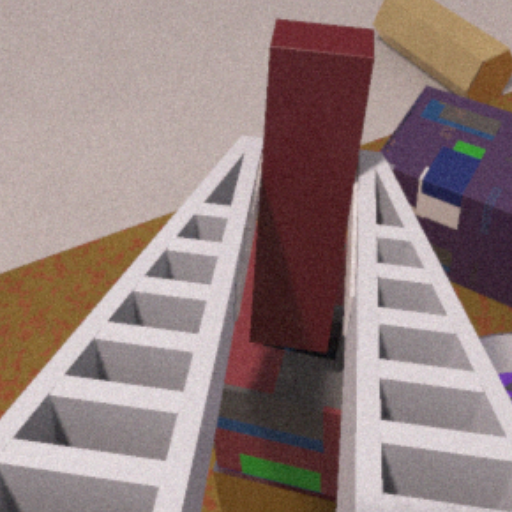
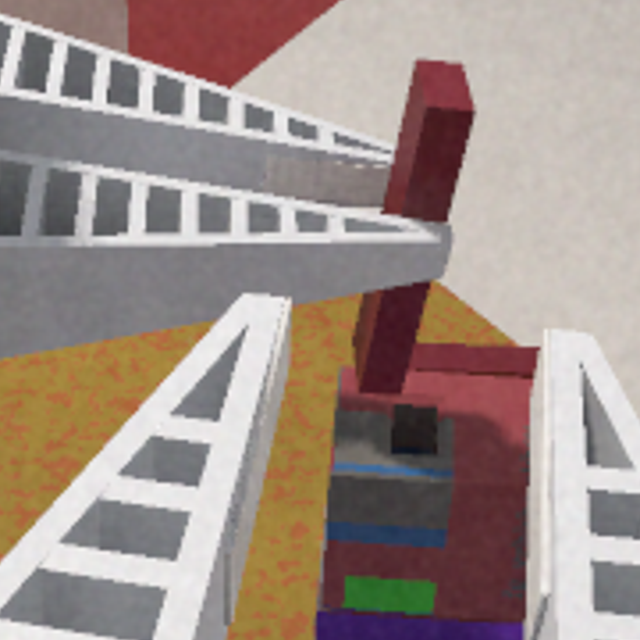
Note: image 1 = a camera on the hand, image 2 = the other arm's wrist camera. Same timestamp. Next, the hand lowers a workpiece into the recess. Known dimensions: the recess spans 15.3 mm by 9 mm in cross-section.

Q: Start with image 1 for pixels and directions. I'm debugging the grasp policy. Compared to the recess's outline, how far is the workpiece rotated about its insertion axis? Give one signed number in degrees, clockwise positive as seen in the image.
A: -8°

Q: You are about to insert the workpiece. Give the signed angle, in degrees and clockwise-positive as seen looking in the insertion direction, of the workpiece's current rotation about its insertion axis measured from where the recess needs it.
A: -8°
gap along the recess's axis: 12.8 mm

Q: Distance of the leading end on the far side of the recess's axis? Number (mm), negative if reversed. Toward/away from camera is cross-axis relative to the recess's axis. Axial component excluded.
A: -8.2

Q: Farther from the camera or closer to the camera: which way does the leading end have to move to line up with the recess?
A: farther
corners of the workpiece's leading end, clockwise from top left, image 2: [351, 340], [392, 343], [400, 396], [358, 393]
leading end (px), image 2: [375, 368]
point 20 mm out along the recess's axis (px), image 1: [300, 270]
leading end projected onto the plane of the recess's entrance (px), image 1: [292, 366]
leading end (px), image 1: [289, 330]
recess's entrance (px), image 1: [303, 329]
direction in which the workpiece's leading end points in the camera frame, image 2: [-0.16, 0.78, 0.60]
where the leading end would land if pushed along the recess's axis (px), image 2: [371, 419]
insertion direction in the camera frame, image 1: [0.05, 0.76, 0.64]
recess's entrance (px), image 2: [415, 423]

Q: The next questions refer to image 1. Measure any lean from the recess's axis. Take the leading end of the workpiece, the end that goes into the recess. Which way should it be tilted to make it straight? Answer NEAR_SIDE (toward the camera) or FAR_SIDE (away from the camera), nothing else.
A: FAR_SIDE

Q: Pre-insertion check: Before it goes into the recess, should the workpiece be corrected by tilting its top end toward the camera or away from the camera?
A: Its top end should be tilted 5° toward the camera.
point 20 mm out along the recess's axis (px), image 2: [423, 342]
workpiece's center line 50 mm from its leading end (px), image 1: [314, 118]

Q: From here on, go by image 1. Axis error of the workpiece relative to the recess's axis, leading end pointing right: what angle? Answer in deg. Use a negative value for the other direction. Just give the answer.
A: -6

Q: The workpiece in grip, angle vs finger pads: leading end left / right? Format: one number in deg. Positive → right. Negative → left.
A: 0

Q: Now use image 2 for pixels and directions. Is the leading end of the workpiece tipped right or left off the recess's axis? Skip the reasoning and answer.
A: left

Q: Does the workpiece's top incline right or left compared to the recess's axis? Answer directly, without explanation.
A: right
